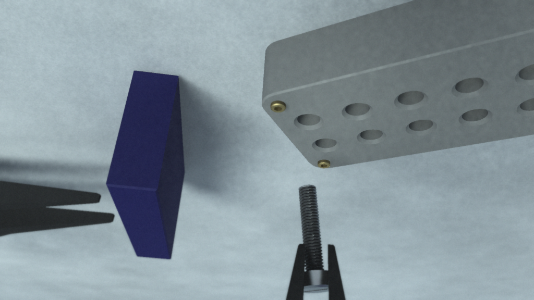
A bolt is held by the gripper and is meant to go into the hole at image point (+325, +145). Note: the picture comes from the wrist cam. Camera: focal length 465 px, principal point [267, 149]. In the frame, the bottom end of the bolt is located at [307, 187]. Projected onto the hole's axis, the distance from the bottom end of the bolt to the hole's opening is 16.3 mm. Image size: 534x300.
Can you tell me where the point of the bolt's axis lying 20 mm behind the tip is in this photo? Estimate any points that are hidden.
[312, 247]
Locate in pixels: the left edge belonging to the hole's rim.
[315, 145]
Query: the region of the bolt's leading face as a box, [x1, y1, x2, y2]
[298, 184, 316, 191]
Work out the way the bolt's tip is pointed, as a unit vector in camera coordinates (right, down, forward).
[-0.05, -0.90, 0.44]
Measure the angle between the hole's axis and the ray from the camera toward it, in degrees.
60
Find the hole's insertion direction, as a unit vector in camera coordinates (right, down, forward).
[0.05, -0.87, 0.49]
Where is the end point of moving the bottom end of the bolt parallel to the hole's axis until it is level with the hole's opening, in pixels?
[307, 145]
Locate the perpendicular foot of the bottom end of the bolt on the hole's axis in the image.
[326, 188]
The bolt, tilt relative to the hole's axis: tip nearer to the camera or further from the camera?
nearer
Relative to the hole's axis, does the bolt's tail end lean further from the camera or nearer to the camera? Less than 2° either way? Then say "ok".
further
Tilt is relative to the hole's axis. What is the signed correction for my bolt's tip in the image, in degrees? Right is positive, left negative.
5°
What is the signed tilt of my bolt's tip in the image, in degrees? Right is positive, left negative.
-5°
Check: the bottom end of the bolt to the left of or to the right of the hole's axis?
left
